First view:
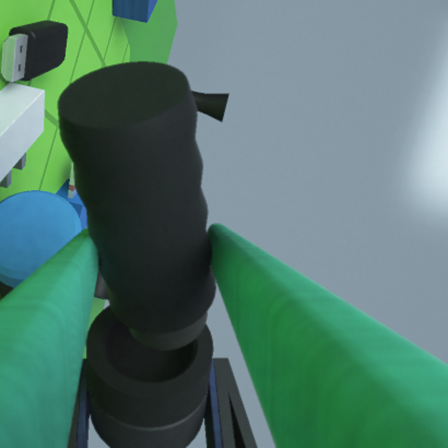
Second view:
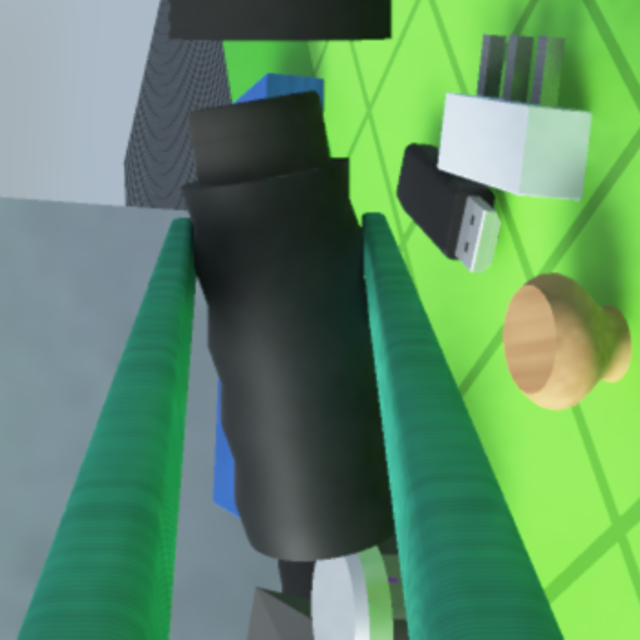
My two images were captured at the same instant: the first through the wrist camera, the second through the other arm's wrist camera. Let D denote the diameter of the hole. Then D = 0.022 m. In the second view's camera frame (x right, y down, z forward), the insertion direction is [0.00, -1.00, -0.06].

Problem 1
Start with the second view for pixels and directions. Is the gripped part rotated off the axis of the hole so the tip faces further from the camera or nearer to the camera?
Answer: further
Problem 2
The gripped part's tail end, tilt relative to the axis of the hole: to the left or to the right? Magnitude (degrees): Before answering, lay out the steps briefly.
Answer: Tip at (252, 101)
50 mm back along its center line: (312, 445)
If it were straight, that would be at (251, 441)
The difference has a component of 60.9 px to the right
At about 6.92 px/mm, that's 60.9 / 6.92 = 8.8 mm
Its tail end leans asin(8.8 / 50) = 10° that way, so its tip points to the left
Answer: 10° right
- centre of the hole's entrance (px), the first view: (149, 341)
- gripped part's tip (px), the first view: (167, 316)
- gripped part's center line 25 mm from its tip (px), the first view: (152, 242)
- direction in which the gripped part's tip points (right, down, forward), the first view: [0.16, 0.79, 0.59]
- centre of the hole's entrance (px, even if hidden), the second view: (280, 38)
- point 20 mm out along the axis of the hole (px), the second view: (279, 177)
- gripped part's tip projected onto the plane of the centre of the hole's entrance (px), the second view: (252, 38)
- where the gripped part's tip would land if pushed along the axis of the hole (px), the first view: (165, 342)
